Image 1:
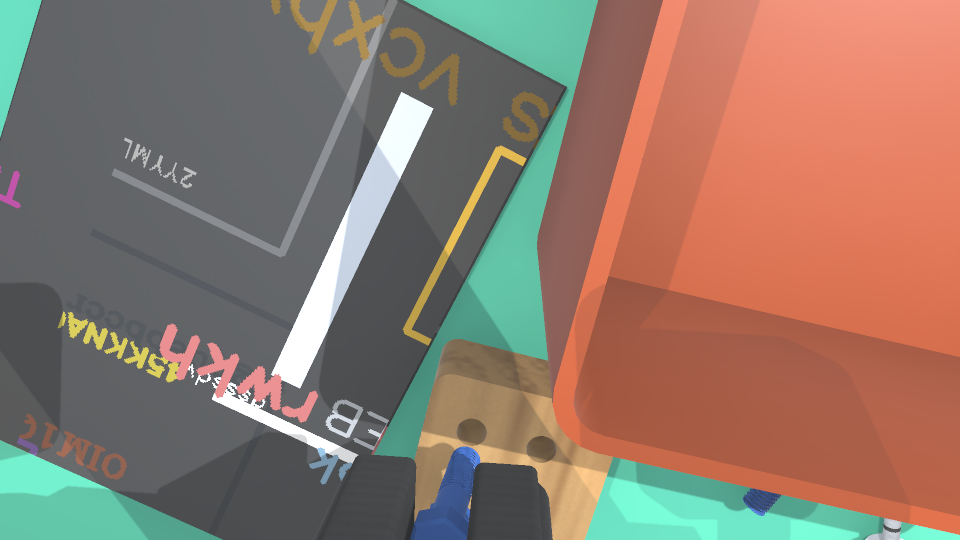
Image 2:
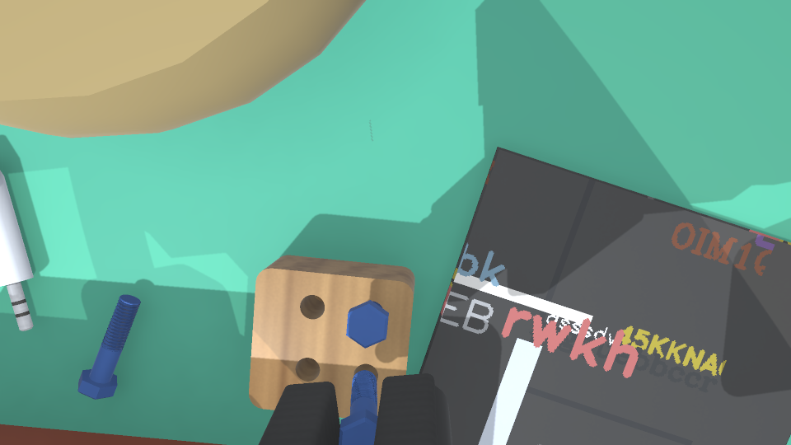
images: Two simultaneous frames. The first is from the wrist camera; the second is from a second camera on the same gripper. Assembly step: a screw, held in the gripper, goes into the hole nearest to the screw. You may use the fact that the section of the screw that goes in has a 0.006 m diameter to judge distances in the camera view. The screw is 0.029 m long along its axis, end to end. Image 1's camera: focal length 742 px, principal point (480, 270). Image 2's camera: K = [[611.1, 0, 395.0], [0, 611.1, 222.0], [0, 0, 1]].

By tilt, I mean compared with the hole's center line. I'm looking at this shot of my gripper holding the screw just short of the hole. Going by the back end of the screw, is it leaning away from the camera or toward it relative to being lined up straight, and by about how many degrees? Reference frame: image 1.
Toward the camera, 2°

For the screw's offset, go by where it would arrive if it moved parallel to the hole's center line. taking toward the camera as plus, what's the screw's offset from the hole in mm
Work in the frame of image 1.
-1.7 mm

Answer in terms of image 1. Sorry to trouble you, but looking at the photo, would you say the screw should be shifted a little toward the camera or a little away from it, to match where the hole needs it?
toward

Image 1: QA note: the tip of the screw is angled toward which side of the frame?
Right

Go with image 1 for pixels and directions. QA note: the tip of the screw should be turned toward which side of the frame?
Left

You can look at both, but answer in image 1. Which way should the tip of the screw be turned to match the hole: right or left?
Left
